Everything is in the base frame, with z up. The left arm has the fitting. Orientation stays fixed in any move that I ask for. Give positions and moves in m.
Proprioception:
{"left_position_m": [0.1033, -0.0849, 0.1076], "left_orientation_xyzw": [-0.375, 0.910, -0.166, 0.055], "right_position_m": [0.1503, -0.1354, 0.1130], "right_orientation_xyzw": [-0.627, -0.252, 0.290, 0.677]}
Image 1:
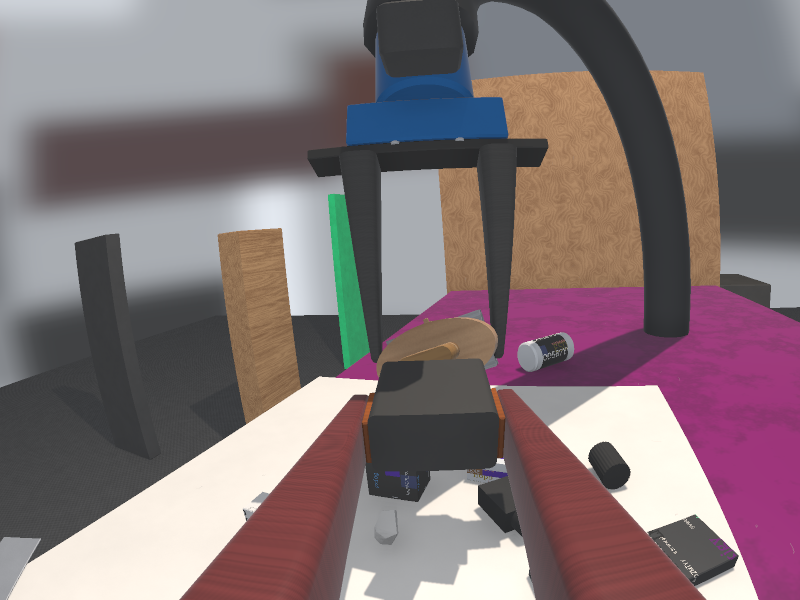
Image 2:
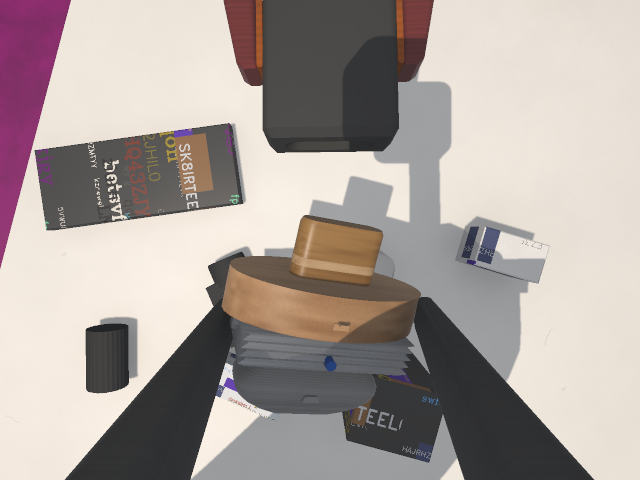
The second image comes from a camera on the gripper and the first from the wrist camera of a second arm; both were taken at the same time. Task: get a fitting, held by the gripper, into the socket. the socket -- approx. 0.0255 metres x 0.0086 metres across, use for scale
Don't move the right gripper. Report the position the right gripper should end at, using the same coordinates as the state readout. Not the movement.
[0.1503, -0.1354, 0.1130]

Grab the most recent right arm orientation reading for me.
[-0.627, -0.252, 0.290, 0.677]
